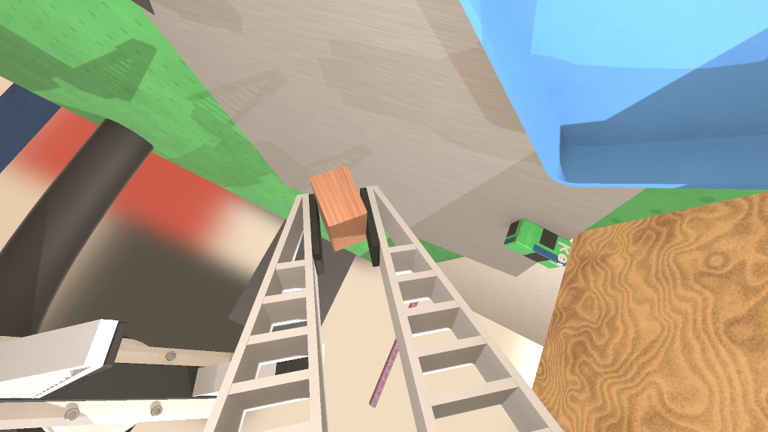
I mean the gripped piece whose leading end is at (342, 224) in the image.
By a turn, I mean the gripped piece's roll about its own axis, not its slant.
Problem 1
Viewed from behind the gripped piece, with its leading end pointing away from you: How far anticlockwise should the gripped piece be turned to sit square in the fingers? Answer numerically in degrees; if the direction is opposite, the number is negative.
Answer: -13.0

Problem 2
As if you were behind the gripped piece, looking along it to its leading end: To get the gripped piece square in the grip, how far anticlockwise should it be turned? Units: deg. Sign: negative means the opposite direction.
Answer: -13.0

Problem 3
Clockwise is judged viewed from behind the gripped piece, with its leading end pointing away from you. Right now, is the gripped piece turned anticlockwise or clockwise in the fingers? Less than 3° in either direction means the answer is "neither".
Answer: Anticlockwise

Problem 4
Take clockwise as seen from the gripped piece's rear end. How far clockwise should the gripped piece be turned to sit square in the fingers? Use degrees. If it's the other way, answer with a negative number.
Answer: 13.0
